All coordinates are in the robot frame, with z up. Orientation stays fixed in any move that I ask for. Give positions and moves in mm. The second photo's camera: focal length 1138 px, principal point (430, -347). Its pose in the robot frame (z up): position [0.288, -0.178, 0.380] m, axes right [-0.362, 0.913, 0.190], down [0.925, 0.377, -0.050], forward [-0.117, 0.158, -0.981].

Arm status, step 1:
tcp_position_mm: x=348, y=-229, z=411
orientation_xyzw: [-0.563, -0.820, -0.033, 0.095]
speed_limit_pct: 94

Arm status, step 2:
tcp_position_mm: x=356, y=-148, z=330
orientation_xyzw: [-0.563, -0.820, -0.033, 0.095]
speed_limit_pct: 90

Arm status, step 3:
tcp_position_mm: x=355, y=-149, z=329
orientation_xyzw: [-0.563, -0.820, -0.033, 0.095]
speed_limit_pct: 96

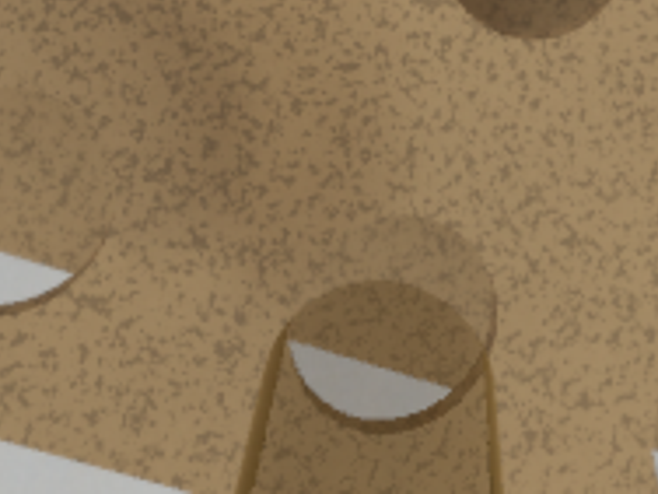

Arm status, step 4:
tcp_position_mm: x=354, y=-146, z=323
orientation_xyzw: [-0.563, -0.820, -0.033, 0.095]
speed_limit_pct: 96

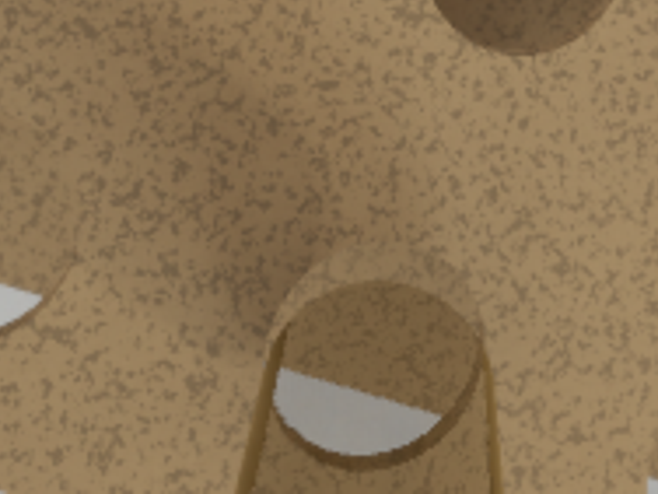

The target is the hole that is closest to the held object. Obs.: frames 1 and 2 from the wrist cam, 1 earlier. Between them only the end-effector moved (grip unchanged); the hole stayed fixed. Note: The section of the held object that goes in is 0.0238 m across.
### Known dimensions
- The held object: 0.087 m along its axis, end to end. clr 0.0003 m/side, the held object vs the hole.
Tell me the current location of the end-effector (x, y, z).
x=354, y=-146, z=323
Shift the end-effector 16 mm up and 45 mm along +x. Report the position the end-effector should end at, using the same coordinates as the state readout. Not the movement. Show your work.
Now at x=354, y=-146, z=323
Move by x=45, y=0, z=16
x: 354 + 45 = 399
y: -146 + 0 = -146
z: 323 + 16 = 339
=> x=399, y=-146, z=339
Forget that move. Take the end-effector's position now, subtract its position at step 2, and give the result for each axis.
x=-2, y=2, z=-7
